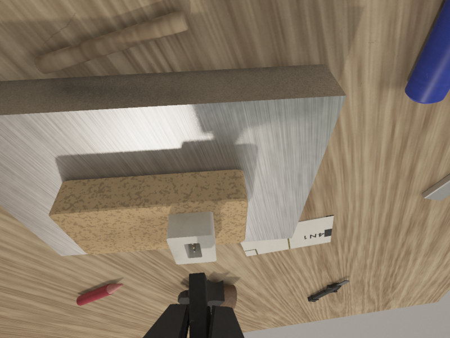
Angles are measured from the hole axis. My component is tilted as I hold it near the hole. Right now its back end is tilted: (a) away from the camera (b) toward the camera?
a
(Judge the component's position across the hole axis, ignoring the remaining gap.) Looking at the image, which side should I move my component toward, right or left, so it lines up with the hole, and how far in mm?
Left, 2.2 mm
